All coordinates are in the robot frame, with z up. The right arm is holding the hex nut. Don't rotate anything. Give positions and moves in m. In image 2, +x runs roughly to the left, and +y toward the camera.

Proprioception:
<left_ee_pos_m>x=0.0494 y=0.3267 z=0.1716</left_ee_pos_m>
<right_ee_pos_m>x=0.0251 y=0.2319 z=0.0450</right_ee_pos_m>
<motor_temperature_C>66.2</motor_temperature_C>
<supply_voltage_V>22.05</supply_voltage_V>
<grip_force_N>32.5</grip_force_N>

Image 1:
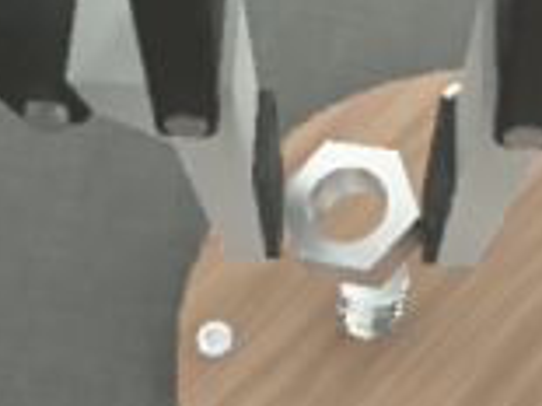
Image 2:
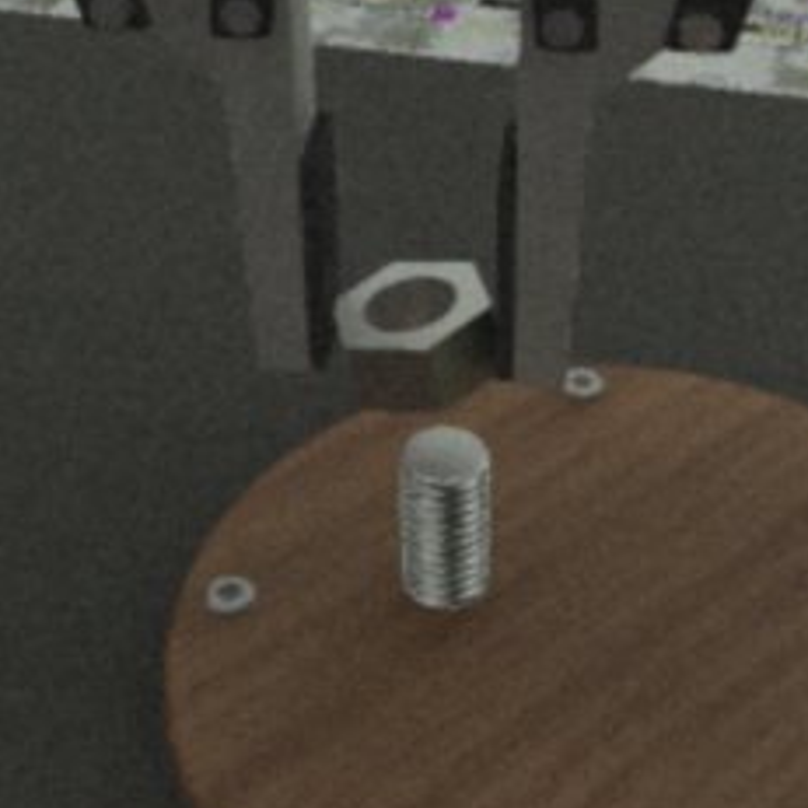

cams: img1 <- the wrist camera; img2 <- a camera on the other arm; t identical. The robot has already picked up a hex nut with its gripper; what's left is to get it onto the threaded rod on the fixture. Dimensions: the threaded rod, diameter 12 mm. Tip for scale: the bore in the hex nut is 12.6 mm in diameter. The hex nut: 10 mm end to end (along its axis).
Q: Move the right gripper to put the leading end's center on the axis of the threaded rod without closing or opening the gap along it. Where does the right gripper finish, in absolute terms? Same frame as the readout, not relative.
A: x=0.0232 y=0.2362 z=0.0450
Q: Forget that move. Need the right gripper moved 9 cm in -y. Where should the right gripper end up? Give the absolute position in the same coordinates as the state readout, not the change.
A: x=0.0251 y=0.1419 z=0.0450
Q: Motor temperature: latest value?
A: 66.2 C
